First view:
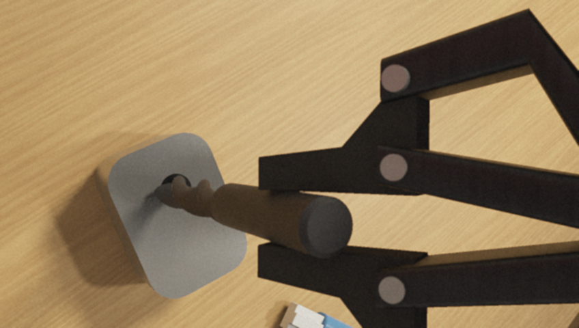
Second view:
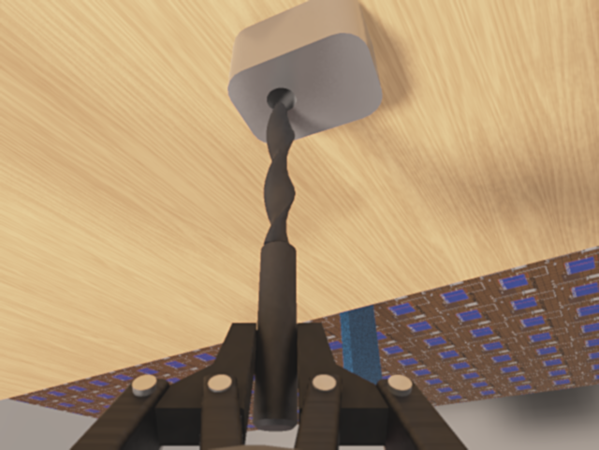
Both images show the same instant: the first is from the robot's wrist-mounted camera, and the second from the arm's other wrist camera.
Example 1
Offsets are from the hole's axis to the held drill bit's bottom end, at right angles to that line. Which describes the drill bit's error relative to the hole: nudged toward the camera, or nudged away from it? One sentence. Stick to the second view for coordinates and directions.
It's nudged away from the camera.
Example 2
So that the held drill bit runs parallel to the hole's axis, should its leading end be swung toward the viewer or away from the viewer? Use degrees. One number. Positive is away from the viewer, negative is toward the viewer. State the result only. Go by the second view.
1
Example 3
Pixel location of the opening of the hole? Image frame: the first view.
(176, 189)
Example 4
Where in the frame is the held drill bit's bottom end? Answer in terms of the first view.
(169, 190)
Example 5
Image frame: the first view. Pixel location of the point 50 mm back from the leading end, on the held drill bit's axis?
(216, 201)
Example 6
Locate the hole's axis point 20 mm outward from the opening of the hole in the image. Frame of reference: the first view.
(193, 193)
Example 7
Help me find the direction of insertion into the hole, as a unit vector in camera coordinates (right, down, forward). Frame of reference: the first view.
[-0.45, -0.02, 0.89]
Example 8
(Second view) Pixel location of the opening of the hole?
(281, 100)
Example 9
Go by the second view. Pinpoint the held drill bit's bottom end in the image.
(281, 113)
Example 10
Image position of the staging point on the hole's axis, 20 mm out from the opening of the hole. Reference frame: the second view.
(280, 136)
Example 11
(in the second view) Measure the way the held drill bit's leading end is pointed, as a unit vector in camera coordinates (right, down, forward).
[0.00, -0.82, 0.58]
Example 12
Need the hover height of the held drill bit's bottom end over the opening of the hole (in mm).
3.5 mm
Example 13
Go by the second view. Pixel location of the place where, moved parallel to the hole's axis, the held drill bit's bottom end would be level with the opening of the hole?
(281, 107)
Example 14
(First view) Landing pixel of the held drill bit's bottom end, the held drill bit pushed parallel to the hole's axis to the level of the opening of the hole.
(166, 189)
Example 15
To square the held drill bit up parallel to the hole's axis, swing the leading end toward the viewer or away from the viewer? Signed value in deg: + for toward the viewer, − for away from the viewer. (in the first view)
1
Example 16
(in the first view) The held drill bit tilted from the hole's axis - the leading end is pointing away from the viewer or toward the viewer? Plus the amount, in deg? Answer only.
away, 1 degree
